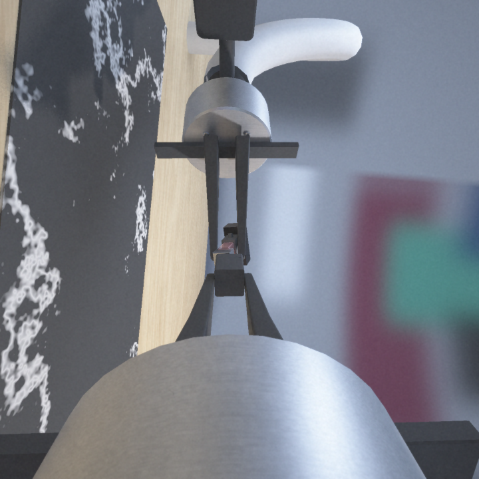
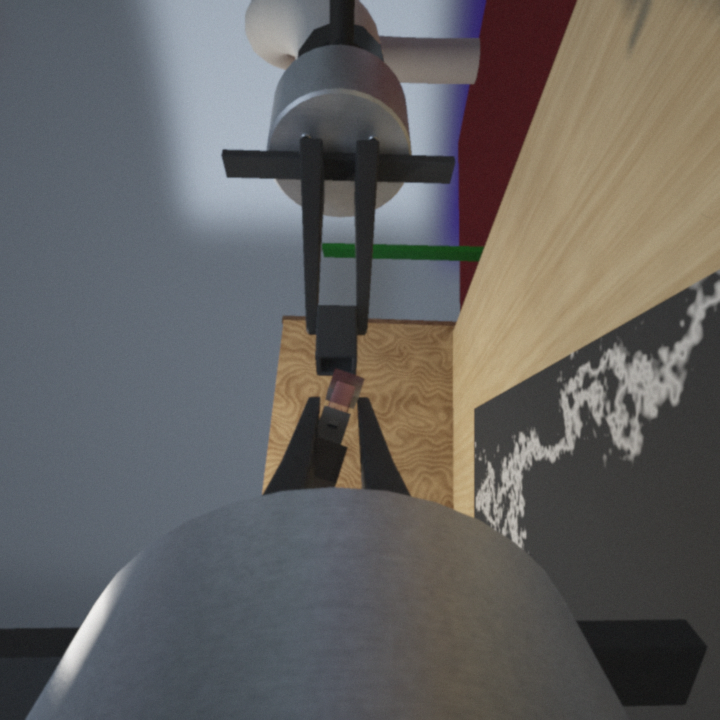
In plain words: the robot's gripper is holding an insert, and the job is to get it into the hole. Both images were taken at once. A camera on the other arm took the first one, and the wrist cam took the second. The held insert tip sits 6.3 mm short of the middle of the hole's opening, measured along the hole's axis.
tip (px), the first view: (222, 261)
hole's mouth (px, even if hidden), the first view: (229, 266)
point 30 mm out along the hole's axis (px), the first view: (229, 249)
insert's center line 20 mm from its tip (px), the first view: (231, 251)
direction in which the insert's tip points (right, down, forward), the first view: [-0.25, 0.29, -0.92]
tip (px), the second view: (347, 379)
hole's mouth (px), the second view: (336, 366)
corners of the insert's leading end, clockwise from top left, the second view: (335, 368), (364, 378), (359, 389), (332, 380)
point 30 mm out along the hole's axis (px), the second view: (335, 438)
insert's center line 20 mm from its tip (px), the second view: (332, 425)
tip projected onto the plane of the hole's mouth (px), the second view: (347, 365)
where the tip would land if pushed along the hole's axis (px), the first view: (222, 265)
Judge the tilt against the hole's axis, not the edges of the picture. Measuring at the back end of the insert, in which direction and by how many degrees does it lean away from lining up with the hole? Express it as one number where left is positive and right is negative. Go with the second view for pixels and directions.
+17°
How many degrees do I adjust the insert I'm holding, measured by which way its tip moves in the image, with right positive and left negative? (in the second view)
-17°
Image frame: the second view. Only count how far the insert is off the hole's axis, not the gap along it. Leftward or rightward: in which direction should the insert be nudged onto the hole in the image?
Leftward
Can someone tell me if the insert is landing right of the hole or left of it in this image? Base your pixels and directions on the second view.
It's landing right of it.
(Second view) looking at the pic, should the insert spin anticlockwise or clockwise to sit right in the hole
anticlockwise
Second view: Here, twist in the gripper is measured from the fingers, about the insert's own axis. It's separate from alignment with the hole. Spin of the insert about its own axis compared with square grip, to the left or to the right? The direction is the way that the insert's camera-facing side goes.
right
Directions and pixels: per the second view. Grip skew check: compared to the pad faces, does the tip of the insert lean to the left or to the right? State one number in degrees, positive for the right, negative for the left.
17
